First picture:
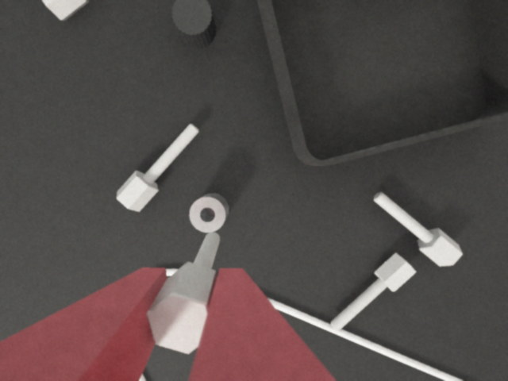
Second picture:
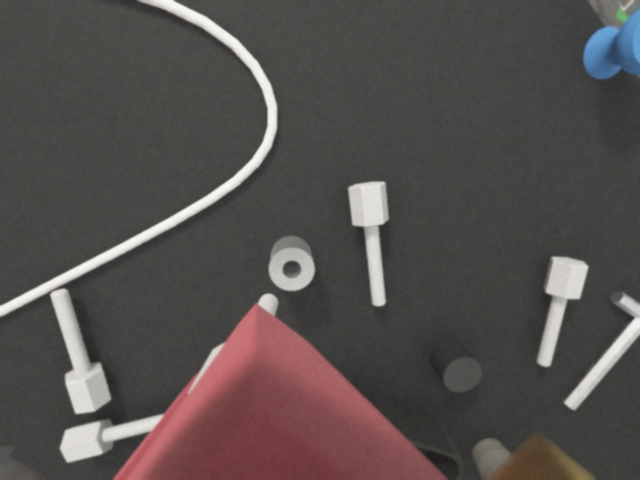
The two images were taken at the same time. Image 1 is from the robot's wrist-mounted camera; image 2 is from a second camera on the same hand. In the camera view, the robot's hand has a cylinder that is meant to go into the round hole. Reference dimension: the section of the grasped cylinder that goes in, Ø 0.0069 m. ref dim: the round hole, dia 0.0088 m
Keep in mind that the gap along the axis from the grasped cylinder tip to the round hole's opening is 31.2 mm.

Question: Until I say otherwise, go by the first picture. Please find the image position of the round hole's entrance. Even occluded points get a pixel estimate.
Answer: [207, 214]
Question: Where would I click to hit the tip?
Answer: [212, 238]
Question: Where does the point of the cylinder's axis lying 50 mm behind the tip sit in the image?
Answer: [190, 296]
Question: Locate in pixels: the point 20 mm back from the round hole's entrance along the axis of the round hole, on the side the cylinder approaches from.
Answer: [201, 221]
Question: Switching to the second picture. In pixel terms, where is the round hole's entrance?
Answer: [291, 269]
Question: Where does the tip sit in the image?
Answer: [268, 302]
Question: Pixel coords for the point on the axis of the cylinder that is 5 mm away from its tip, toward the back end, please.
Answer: [267, 307]
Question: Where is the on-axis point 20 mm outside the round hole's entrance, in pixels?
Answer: [292, 285]
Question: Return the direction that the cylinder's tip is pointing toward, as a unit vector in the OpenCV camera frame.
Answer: [-0.02, -0.21, 0.98]
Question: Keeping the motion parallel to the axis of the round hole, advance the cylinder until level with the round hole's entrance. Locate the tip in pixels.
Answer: [272, 274]
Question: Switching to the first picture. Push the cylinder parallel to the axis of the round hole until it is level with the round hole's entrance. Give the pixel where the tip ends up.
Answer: [220, 224]
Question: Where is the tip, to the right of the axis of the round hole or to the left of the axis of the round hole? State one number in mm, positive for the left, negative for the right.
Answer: -7
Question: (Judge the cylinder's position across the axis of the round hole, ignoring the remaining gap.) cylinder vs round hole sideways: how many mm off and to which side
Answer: 7 mm, right
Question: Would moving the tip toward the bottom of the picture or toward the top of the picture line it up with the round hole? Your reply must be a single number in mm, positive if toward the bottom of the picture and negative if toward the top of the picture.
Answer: -6
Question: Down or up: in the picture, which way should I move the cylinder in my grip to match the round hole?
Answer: up
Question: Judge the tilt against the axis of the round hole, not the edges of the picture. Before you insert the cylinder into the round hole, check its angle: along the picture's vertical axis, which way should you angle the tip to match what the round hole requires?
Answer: Down
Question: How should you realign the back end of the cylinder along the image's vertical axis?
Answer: Tilt it up
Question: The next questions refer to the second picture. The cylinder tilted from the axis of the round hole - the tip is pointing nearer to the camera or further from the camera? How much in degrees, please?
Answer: further, 3.1°
